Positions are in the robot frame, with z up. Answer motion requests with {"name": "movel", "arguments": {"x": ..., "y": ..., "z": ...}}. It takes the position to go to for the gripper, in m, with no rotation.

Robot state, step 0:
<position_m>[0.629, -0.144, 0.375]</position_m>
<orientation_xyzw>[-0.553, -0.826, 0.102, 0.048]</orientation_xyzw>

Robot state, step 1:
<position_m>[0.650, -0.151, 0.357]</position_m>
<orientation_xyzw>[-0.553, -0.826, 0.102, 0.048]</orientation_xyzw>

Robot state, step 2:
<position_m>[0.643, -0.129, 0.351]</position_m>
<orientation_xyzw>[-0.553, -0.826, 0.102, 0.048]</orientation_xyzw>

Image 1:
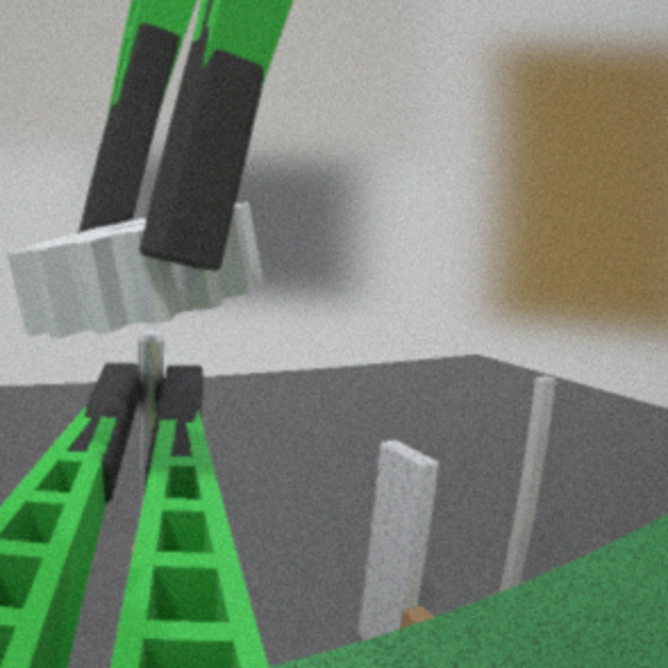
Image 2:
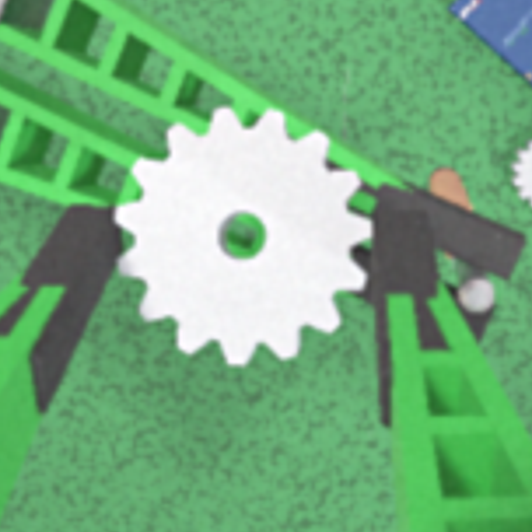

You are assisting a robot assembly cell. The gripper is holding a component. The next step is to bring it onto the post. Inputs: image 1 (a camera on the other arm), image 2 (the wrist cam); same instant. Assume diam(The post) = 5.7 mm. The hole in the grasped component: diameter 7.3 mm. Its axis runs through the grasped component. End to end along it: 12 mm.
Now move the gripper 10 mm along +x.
{"name": "movel", "arguments": {"x": 0.653, "y": -0.129, "z": 0.351}}
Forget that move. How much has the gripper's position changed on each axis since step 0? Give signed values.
[0.014, 0.015, -0.024]
